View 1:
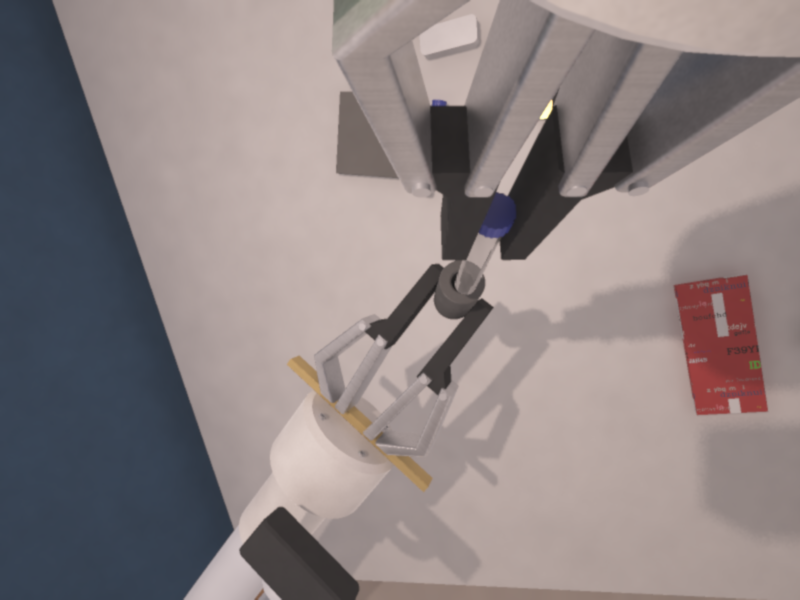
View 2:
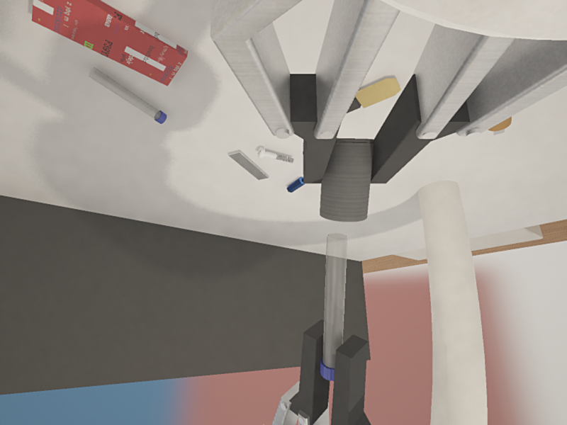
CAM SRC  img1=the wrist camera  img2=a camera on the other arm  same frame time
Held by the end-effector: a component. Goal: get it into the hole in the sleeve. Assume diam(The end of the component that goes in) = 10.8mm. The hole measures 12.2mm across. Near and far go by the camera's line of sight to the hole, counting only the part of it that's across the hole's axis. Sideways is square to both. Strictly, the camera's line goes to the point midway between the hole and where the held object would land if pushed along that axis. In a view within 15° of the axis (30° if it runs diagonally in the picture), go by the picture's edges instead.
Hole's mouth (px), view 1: [462, 281]
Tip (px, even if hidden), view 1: [465, 285]
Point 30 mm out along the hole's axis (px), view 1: [471, 262]
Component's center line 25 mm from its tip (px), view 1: [472, 269]
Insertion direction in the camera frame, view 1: [0.00, 0.26, 0.97]
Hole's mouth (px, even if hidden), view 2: [343, 216]
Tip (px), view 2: [337, 235]
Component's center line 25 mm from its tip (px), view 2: [335, 279]
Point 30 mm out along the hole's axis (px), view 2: [339, 268]
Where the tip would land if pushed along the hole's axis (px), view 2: [338, 217]
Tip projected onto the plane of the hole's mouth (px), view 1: [462, 290]
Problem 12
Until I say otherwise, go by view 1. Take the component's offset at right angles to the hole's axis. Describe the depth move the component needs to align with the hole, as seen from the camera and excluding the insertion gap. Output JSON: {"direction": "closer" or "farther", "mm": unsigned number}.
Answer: {"direction": "farther", "mm": 4.5}
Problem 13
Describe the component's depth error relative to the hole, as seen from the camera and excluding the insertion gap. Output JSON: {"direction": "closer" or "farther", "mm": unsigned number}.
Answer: {"direction": "closer", "mm": 4.5}
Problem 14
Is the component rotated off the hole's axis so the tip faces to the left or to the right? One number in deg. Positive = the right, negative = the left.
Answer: +2
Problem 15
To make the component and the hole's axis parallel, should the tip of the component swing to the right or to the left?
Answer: Left
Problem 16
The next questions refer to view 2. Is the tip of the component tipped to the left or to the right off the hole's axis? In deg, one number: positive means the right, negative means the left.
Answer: -2
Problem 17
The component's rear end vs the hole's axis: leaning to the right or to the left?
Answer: Right
